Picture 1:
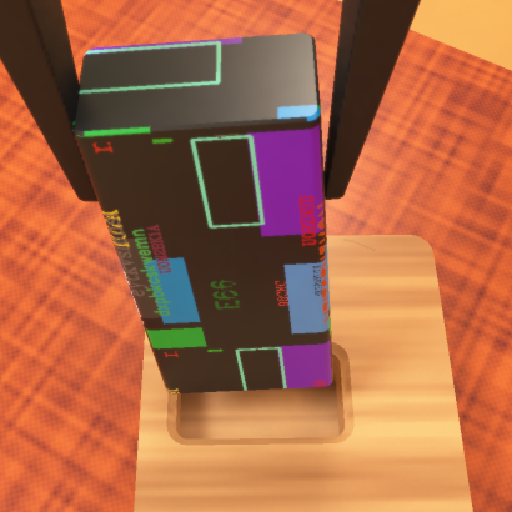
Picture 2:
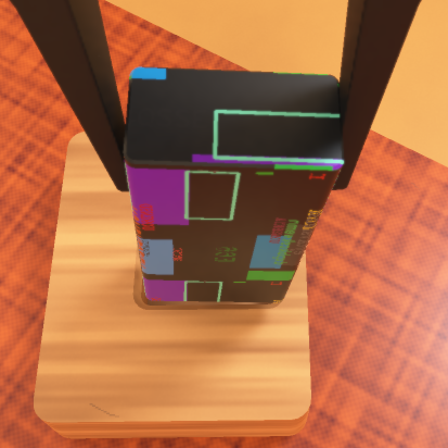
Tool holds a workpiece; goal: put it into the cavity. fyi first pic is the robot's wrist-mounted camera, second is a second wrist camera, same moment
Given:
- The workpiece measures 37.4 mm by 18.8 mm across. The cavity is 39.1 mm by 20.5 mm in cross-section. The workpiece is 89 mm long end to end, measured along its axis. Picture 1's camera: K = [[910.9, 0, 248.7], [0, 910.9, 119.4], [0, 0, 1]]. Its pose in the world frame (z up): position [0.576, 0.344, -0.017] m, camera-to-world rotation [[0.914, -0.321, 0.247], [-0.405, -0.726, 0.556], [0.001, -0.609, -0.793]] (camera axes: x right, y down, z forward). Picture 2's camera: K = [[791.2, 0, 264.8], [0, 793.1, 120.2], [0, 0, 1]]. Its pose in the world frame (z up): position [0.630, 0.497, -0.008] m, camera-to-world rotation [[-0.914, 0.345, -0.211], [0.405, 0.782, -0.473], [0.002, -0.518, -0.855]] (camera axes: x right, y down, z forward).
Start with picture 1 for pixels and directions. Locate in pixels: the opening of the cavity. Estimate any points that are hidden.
[259, 391]
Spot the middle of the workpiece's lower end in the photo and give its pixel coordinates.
[248, 352]
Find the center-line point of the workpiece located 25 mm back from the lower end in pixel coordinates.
[237, 295]
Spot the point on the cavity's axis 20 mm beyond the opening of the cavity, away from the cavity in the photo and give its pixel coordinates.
[260, 357]
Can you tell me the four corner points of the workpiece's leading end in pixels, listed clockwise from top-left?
[171, 321], [326, 312], [331, 385], [167, 393]
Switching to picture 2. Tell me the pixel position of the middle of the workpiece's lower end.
[216, 267]
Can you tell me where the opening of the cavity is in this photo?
[209, 267]
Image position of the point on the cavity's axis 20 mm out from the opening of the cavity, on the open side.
[205, 240]
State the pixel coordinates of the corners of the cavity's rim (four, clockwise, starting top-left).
[144, 235], [276, 234], [278, 301], [139, 303]
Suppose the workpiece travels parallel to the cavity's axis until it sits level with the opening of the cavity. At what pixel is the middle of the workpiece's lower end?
[218, 283]
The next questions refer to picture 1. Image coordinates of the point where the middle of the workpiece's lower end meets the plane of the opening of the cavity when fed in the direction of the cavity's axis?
[248, 372]
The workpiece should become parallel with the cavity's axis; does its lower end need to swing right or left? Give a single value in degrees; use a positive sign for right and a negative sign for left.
-5.3
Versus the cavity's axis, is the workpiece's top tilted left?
yes
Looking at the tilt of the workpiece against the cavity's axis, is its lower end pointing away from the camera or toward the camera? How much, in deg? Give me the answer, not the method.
3.8 degrees toward
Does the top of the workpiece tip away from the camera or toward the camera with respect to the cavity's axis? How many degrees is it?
3.8 degrees away
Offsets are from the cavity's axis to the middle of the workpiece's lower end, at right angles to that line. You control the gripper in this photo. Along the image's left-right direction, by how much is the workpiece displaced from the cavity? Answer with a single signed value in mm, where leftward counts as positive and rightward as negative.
+2.7 mm
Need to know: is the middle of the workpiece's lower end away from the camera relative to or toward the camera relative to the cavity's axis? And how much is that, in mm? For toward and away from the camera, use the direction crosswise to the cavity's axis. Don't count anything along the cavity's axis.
4.5 mm away
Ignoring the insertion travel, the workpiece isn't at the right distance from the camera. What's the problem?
It's too far from the camera.
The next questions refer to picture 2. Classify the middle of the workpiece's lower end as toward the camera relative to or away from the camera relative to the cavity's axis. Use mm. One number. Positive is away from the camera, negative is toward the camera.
-5.0
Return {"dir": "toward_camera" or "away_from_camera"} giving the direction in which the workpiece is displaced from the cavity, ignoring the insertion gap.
{"dir": "toward_camera"}
